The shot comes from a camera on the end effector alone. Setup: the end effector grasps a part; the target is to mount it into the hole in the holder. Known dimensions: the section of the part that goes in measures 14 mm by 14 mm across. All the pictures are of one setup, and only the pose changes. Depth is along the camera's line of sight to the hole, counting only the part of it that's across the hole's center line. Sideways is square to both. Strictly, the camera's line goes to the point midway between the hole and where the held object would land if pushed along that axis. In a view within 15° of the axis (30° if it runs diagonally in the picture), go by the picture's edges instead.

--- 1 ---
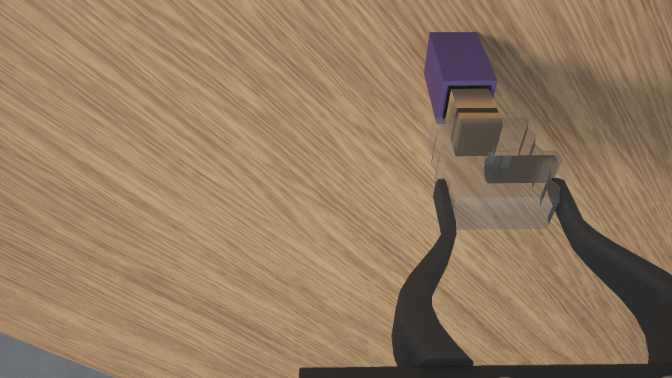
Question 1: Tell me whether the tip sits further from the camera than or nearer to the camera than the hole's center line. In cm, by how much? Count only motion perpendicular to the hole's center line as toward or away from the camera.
0.0 cm
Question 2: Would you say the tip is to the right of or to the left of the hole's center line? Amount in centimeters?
0.0 cm
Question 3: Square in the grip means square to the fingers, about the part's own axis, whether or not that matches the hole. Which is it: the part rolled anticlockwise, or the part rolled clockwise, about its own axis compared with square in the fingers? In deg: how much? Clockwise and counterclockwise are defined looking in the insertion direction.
0 deg
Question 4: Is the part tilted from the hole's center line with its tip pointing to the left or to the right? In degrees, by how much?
0 deg
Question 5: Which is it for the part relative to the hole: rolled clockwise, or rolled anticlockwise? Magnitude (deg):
0 deg
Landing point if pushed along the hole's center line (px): x=466, y=103

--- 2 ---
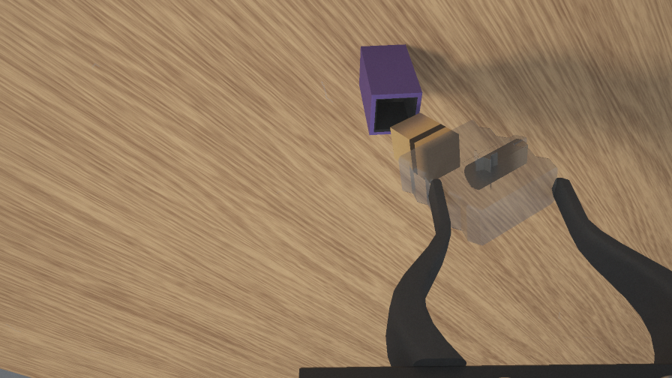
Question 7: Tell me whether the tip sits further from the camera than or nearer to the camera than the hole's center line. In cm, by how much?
Further, 0.1 cm
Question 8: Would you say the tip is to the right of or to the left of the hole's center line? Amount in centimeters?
Right, 0.2 cm
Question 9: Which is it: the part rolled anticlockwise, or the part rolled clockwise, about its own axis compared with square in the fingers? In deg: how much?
Anticlockwise, 12 deg
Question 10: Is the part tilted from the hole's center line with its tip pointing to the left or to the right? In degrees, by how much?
Left, 28 deg
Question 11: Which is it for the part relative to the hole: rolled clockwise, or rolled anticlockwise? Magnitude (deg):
Anticlockwise, 8 deg
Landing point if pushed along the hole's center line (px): x=400, y=115
